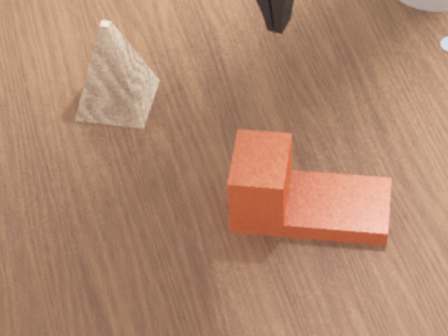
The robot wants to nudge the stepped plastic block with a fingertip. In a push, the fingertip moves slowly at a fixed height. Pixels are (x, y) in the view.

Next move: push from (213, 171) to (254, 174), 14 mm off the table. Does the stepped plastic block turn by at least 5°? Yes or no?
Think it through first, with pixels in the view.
In the view, it goes mostly right.
The center of mass is at (286, 190). Projected to the push's height, it's at (286, 196).
The push's line passes above the center of mass.
Pushing right, above the center of mass, turns it clockwise.
Answer: Yes
